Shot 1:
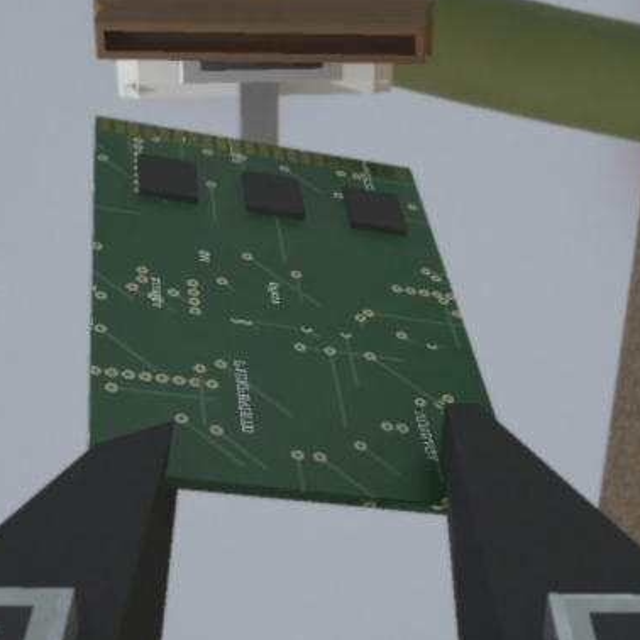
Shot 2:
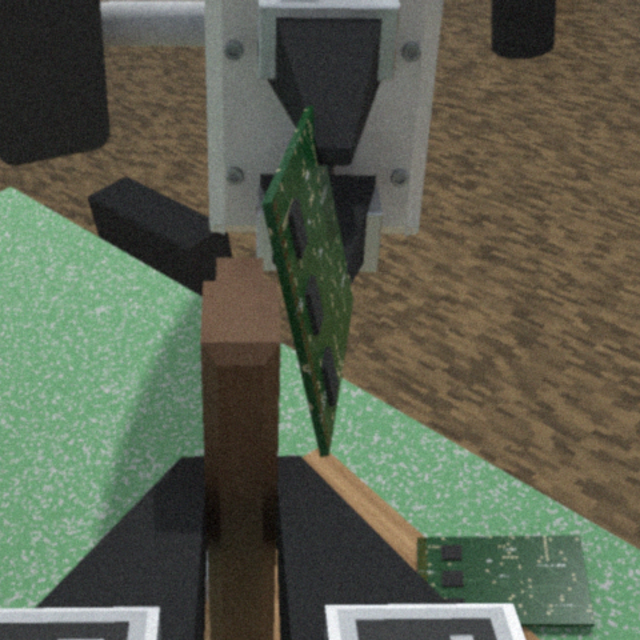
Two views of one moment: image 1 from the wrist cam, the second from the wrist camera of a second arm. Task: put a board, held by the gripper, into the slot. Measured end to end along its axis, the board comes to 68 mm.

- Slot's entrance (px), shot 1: (259, 43)
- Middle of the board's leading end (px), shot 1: (256, 146)
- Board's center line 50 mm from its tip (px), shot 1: (296, 379)
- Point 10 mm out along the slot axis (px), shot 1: (255, 63)
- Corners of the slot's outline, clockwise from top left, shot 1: (103, 30), (417, 35), (416, 55), (104, 51)
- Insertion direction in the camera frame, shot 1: [0.03, -0.49, 0.87]
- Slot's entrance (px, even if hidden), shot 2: (240, 407)
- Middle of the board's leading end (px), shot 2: (297, 337)
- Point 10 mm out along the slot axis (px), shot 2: (240, 367)
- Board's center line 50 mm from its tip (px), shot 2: (324, 234)
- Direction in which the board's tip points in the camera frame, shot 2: [-0.15, 0.46, -0.87]
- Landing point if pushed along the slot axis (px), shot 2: (303, 410)
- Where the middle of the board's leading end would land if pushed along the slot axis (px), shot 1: (264, 101)
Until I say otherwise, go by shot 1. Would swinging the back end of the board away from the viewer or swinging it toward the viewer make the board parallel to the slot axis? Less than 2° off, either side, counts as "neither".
Toward
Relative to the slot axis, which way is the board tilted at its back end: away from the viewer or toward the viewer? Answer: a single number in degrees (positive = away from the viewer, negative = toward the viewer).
7.8
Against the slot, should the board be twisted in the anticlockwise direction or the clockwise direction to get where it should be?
anticlockwise
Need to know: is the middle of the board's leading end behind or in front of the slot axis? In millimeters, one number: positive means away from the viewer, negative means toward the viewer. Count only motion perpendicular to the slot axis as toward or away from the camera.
8.9
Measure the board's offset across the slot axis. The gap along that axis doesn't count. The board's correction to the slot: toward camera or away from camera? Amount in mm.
Toward camera, 8.9 mm.
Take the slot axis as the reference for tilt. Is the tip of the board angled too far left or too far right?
Too far left
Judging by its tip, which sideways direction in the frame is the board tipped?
Left
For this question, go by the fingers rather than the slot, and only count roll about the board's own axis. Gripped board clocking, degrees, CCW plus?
-14.4°
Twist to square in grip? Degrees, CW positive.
-14.4°
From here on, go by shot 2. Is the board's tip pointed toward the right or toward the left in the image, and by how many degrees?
Toward the left, 8.9°
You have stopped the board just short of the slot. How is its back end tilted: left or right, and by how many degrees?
Right, 8.9°
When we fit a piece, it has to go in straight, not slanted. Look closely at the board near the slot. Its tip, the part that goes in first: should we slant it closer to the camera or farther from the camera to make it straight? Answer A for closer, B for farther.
B
